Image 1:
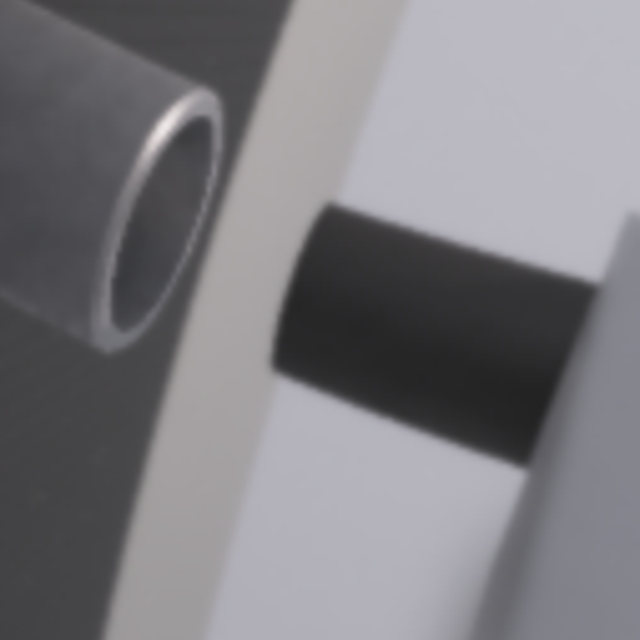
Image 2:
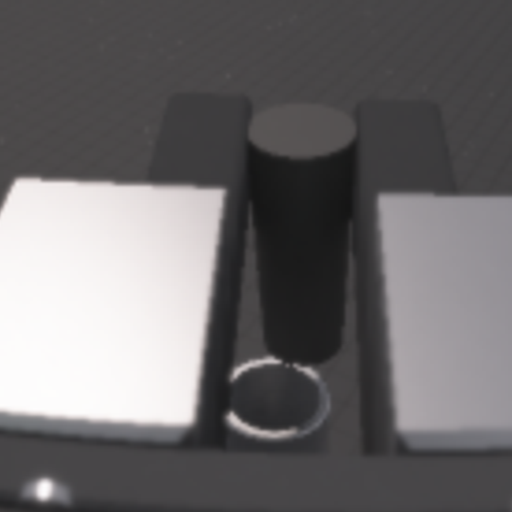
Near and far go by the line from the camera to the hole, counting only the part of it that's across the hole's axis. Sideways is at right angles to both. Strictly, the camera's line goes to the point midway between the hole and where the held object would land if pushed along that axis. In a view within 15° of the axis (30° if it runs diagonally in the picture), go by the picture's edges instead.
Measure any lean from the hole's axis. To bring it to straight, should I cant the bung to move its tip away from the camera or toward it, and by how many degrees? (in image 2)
Tip away from the camera, 1.6°
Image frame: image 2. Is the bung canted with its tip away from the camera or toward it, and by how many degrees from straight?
Tip toward the camera, 1.6°
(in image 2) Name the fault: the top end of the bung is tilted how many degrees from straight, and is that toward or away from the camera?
1.6 degrees away from the camera
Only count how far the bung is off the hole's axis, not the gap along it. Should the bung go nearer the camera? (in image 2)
Yes
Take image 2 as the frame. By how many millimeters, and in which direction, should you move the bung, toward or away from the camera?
4.0 mm toward the camera
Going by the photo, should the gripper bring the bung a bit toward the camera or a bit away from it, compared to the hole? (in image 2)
A bit toward the camera, 4.0 mm.
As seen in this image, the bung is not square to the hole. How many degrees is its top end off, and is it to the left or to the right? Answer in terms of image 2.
1.9 degrees, to the left
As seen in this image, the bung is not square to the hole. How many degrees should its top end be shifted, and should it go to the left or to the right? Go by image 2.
1.9 degrees, to the right
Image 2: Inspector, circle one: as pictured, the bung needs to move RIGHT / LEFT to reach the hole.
Left
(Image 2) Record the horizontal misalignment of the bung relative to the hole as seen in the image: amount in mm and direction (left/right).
4.0 mm right
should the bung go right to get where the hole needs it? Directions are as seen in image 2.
no
